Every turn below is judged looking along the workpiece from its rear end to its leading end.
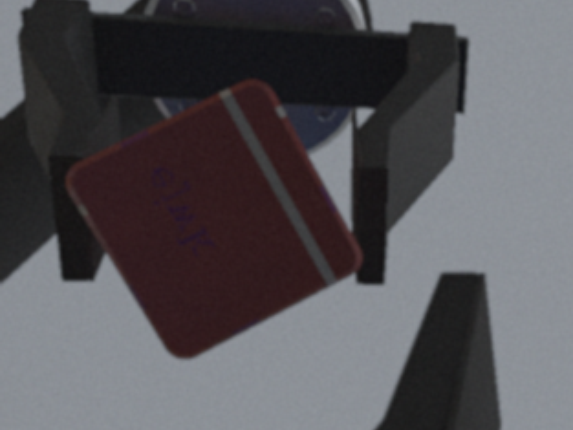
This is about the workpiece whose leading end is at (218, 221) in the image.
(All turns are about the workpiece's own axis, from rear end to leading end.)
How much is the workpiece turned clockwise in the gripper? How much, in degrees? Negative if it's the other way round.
29.1
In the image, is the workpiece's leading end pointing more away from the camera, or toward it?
Toward
